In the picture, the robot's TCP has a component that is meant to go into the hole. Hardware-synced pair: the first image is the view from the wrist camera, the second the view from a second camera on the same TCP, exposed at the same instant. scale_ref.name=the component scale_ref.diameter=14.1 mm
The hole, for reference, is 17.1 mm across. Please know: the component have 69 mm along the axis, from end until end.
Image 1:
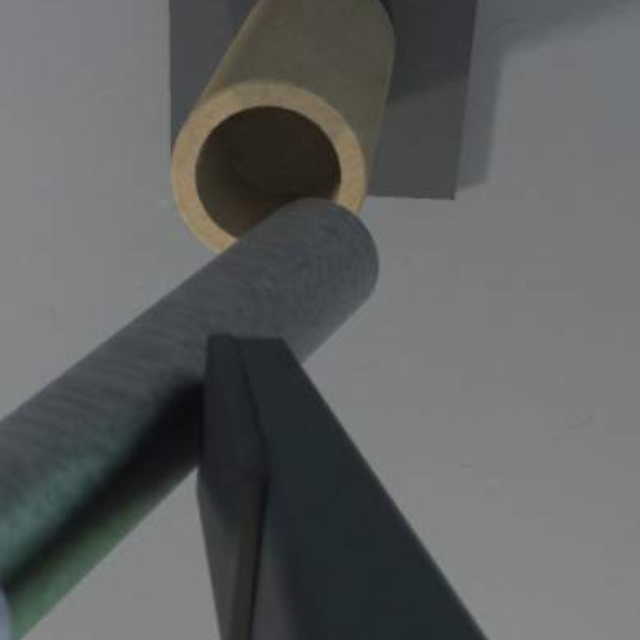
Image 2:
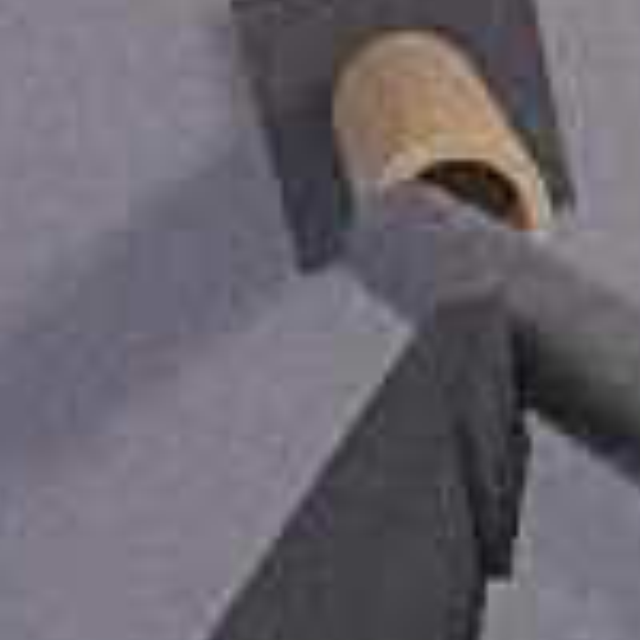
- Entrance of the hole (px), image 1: (266, 177)
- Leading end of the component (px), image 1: (318, 259)
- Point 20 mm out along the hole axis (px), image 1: (240, 245)
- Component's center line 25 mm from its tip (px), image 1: (211, 351)
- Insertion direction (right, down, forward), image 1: [0.27, -0.53, 0.80]
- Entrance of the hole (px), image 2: (459, 226)
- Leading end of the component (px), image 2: (402, 240)
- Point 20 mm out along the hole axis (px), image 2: (486, 288)
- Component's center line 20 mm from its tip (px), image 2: (482, 291)
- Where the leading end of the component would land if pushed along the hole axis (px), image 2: (391, 205)
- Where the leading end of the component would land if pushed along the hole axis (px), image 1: (328, 218)
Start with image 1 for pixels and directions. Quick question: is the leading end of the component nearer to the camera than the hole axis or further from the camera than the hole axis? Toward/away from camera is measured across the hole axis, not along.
Further
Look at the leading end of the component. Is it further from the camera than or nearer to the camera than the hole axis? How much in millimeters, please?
2.7 mm further
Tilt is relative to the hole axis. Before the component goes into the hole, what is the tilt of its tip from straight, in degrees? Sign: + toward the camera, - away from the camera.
+4°
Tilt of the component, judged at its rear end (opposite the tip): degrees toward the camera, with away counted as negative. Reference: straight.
-4°
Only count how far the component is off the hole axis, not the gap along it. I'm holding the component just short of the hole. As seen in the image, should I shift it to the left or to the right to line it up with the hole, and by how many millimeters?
To the left, 8.3 mm
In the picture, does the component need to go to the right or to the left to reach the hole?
It needs to go to the left.
